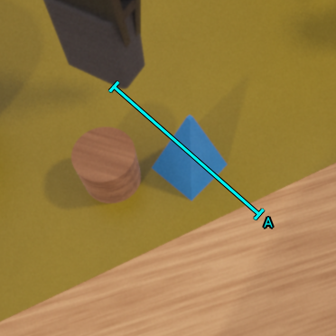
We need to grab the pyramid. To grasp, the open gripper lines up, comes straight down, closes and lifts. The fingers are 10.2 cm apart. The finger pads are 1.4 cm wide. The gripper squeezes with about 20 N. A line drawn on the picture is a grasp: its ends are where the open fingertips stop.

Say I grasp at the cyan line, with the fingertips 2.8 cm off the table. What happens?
It's held firmly, and lifts cleanly.
